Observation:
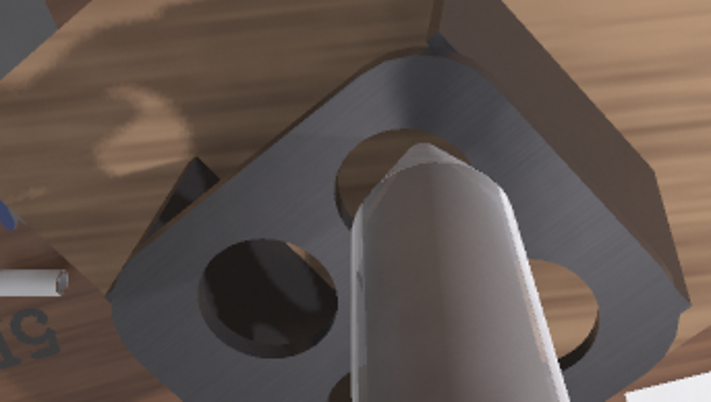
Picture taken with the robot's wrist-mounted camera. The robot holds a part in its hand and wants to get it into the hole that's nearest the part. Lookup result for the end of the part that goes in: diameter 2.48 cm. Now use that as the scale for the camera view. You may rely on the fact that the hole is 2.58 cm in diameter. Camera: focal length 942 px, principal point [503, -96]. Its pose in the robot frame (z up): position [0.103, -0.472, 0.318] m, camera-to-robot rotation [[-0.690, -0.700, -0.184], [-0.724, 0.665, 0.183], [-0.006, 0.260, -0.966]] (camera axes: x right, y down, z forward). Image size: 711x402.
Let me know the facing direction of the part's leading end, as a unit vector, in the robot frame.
[0.12, 0.12, -0.99]

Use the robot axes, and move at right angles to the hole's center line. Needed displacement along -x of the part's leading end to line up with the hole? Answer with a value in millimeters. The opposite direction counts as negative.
+3.8

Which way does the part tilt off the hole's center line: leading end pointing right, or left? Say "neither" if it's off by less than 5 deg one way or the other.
Left

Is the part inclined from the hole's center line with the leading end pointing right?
No

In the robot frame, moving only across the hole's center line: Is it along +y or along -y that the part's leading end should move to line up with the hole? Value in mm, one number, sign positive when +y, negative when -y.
+8.0

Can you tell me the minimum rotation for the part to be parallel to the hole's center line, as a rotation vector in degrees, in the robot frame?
[-7, 7, 0]

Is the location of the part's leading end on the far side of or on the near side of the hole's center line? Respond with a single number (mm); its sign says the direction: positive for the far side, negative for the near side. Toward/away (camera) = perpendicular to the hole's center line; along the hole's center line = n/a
-8.7

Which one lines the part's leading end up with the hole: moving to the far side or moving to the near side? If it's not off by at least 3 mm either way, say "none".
Far side

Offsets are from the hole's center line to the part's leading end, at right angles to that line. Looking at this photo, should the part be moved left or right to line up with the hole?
It should be moved left.

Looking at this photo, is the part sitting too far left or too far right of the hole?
It's sitting too far right.
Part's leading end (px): [422, 159]
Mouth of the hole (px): [406, 194]
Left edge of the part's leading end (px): [404, 157]
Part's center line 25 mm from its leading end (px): [435, 246]
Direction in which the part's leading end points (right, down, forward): [-0.16, -0.26, 0.95]
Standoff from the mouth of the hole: 2.2 mm
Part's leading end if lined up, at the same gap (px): [405, 201]
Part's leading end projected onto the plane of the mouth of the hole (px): [423, 152]
